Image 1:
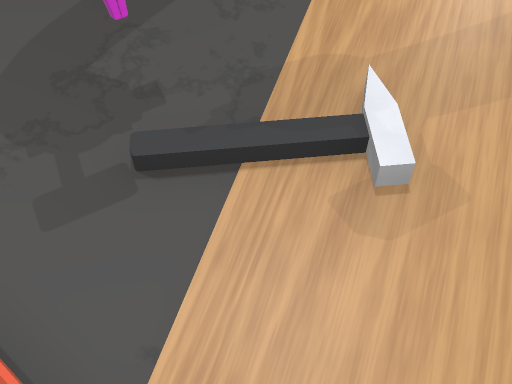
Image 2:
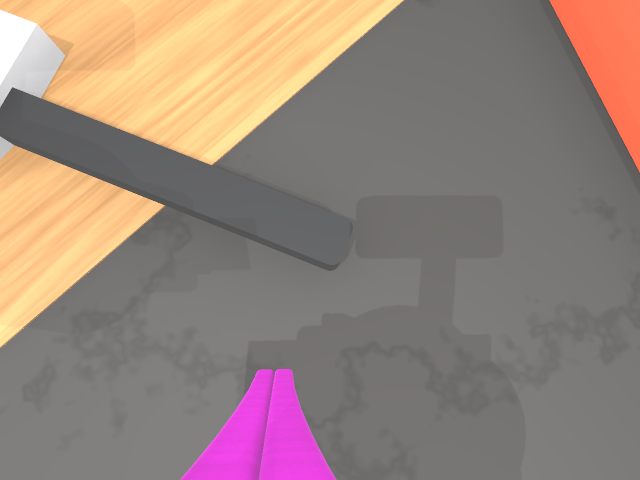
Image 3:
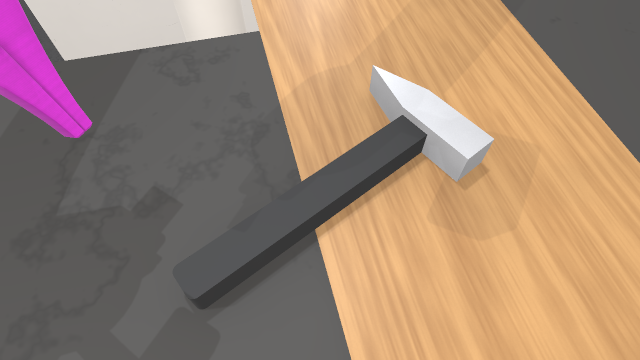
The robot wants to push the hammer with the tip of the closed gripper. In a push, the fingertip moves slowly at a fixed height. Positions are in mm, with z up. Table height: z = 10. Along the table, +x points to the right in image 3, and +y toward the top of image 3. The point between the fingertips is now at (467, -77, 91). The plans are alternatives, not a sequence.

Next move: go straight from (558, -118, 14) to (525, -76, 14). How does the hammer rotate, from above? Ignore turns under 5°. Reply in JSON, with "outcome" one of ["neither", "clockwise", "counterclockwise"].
{"outcome": "clockwise"}

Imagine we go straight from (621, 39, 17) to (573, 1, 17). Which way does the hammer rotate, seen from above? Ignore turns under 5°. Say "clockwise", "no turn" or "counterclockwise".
counterclockwise
